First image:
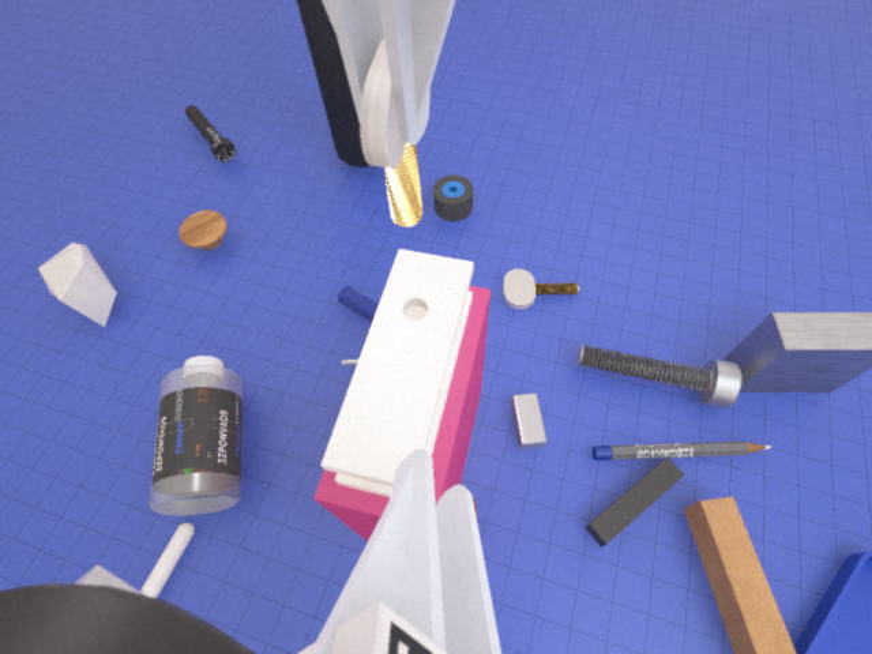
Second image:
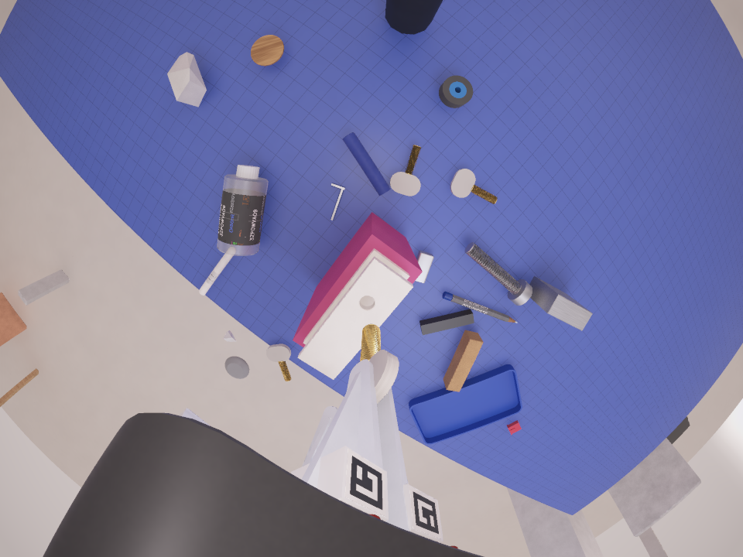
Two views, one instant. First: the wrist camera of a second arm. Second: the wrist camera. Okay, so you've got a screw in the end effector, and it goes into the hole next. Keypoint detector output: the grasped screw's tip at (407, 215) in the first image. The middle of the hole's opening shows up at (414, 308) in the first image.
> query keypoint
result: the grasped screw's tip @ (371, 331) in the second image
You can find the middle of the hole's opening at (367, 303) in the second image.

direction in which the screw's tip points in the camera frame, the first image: [0.03, 0.44, 0.90]
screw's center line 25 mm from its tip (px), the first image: (400, 158)
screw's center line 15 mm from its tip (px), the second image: (370, 346)
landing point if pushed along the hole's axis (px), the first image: (417, 297)
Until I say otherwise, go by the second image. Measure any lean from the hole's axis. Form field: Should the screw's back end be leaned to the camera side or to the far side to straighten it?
The back end should be leaned 4° to the camera side.
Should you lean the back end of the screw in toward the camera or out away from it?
toward
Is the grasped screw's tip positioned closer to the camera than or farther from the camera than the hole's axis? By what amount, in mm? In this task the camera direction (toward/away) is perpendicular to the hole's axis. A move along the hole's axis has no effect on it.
4.4 mm closer
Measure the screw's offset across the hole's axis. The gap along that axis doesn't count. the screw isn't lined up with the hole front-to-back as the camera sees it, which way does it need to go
back, away from the camera
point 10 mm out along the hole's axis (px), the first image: (412, 294)
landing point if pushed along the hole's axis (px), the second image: (371, 297)
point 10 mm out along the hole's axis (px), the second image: (366, 309)
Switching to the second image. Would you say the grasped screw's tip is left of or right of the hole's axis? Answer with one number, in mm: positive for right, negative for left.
2.9
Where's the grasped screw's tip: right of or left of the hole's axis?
right
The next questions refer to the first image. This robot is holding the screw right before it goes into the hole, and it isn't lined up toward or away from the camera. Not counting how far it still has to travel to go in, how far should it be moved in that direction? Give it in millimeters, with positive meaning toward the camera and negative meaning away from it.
+4.9 mm
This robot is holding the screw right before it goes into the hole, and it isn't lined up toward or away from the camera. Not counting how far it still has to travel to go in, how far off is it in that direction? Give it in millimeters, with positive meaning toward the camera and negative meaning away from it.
-4.9 mm
